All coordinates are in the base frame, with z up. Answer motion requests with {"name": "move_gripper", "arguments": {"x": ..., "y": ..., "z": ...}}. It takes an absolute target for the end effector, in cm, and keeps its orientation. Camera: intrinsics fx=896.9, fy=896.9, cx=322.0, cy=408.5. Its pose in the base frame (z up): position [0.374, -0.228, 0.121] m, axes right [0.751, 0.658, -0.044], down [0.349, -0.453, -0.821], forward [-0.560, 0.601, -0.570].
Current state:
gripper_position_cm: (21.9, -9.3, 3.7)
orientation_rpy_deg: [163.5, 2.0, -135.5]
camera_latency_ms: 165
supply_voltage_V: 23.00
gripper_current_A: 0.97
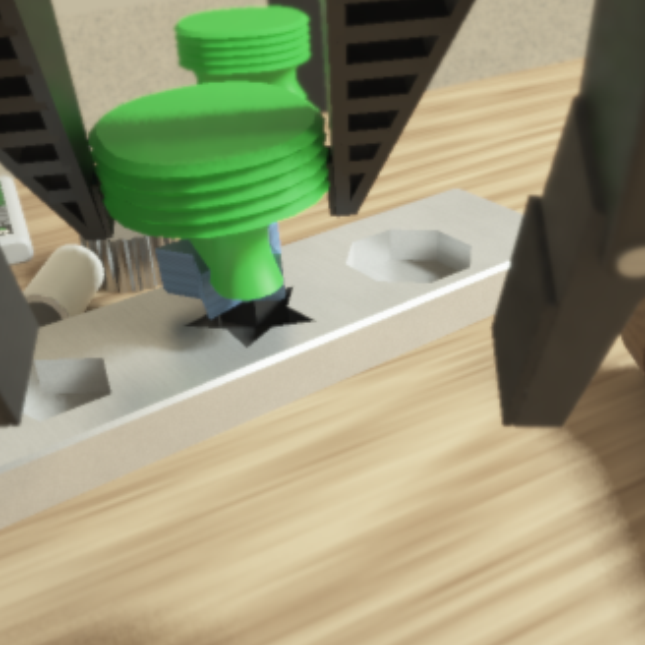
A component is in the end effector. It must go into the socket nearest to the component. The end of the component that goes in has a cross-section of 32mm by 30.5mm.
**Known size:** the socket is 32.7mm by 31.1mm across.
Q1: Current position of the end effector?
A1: (21.9, -9.3, 3.7)
